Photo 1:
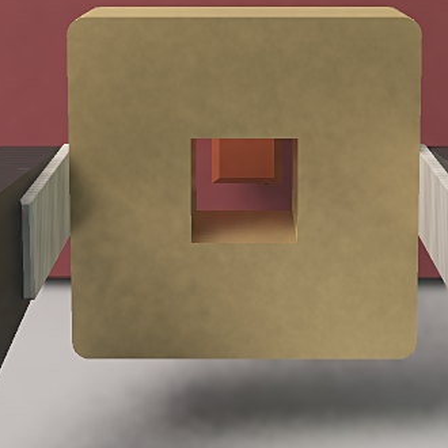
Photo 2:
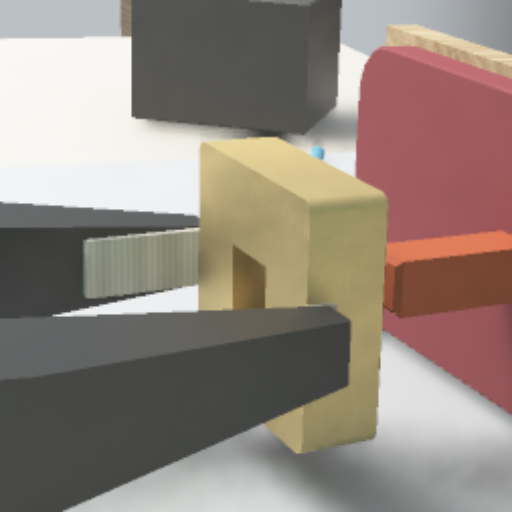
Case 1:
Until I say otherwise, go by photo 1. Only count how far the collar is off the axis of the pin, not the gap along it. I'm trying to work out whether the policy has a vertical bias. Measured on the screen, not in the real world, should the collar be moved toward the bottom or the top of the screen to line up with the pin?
Bottom
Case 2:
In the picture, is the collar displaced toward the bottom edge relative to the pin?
No
